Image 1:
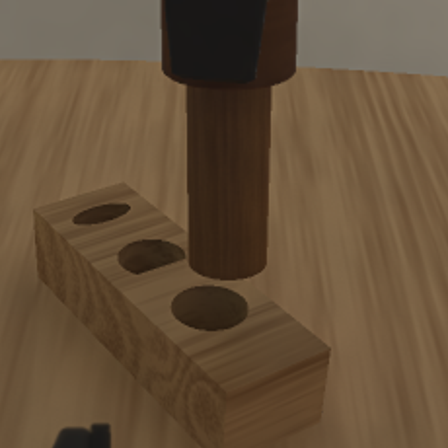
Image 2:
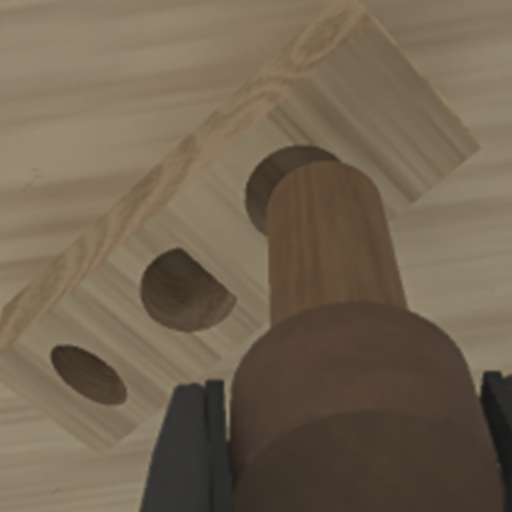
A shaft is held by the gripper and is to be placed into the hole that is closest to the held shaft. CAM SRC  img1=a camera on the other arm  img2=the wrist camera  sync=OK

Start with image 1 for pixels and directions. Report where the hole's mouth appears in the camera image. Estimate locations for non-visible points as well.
[209, 307]
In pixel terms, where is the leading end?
[227, 261]
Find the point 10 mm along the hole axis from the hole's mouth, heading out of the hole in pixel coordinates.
[211, 275]
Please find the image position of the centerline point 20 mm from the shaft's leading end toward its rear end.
[228, 188]
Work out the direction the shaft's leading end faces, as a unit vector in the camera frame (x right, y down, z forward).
[0.01, 0.84, 0.54]
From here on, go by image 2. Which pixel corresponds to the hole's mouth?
[299, 196]
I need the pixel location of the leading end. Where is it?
[324, 213]
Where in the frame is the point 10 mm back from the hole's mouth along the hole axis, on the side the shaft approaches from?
[305, 219]
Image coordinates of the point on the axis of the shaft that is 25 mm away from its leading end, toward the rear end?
[335, 293]
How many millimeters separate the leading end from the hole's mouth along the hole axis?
16.6 mm
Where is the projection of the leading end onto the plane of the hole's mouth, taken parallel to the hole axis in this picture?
[312, 175]
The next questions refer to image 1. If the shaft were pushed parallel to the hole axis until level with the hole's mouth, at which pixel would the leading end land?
[224, 314]
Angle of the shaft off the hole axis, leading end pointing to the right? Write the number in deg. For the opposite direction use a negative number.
2
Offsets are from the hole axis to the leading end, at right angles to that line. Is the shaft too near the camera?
Yes
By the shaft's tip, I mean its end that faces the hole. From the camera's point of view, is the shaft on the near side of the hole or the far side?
The near side.
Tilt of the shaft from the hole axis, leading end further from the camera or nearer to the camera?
nearer
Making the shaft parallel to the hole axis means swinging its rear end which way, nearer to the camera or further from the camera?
nearer
